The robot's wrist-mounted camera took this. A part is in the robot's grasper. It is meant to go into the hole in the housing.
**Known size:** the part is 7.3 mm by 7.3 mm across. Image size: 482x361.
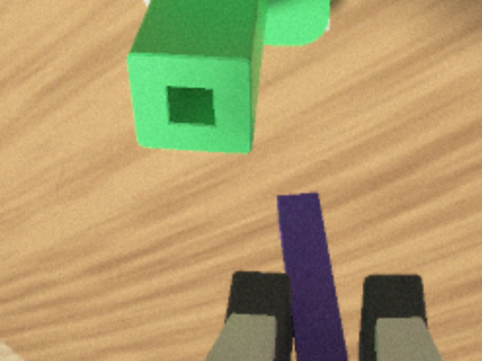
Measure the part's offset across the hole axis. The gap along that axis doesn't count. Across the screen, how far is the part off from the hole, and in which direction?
20.5 mm to the right
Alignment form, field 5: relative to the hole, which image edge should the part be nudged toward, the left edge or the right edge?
Left edge
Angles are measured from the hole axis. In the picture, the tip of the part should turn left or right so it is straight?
right
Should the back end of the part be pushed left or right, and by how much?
Left, 8.4°
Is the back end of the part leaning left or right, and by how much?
Right, 8.4°
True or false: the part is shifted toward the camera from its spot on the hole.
False
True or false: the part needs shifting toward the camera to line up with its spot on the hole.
True
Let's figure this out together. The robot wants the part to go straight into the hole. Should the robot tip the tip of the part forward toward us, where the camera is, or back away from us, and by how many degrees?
Back away from us, 7.5 degrees.
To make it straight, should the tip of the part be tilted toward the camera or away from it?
The tip should be tilted 7.5° away from the camera.
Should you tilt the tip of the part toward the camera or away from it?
away
